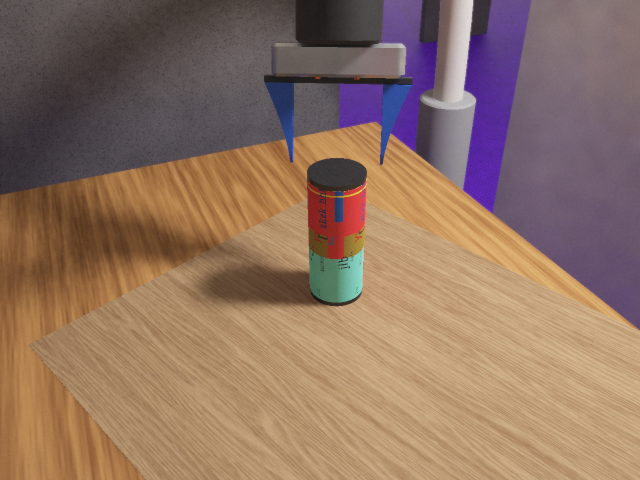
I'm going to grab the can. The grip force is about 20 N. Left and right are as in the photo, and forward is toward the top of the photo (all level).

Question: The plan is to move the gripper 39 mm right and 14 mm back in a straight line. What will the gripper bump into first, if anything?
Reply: The can
